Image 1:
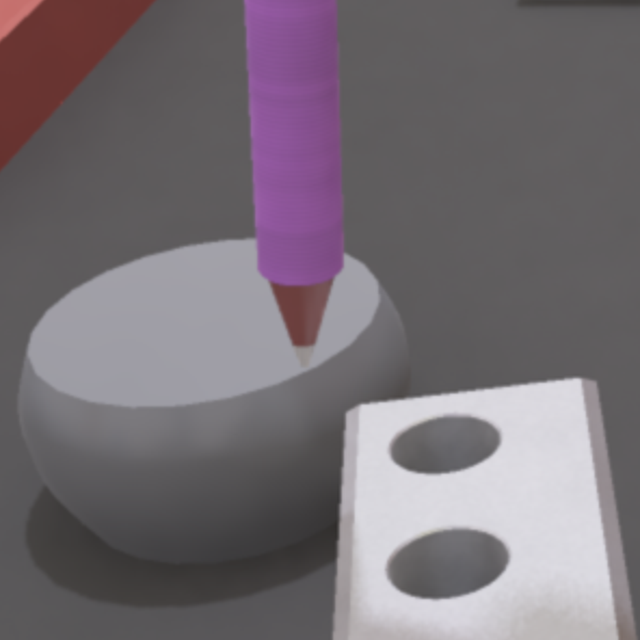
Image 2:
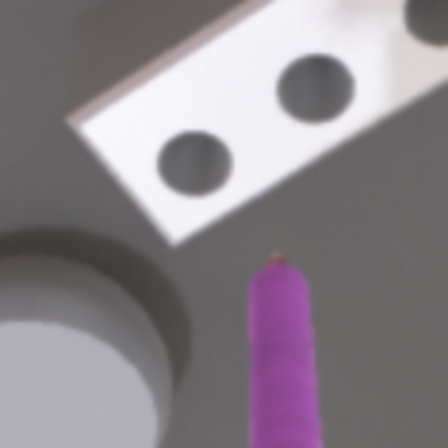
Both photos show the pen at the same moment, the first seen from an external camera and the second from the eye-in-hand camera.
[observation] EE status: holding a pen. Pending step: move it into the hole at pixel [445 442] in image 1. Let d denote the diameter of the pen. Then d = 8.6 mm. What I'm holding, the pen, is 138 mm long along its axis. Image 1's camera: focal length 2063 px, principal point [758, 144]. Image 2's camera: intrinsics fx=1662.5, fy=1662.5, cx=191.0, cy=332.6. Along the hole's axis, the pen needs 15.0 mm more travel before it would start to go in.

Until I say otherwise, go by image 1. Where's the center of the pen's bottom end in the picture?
[304, 365]
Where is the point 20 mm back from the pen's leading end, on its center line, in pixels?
[298, 193]
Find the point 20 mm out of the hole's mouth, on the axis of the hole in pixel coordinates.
[424, 282]
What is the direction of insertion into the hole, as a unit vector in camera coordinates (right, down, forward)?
[0.05, 0.91, 0.41]
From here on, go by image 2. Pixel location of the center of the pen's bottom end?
[276, 254]
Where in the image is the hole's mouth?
[194, 164]
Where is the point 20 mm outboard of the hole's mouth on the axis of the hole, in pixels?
[197, 232]
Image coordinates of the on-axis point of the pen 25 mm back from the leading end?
[280, 334]
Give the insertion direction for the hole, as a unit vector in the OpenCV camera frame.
[-0.02, -0.58, 0.82]
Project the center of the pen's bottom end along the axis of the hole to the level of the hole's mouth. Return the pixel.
[271, 204]
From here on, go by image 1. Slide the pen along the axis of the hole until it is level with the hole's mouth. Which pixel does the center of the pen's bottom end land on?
[324, 486]
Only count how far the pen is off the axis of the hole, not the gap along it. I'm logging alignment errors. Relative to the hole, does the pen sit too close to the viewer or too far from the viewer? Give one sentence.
It sits too close to the viewer.
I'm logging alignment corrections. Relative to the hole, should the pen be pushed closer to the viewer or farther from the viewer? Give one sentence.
It should be pushed farther from the viewer.
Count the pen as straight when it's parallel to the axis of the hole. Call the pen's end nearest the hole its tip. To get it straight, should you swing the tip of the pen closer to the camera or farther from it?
closer
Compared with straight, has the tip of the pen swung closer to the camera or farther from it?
farther
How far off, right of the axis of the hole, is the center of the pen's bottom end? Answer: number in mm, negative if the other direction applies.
-13.4
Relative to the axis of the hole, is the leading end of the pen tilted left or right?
left
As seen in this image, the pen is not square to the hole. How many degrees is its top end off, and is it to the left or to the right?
6 degrees, to the right
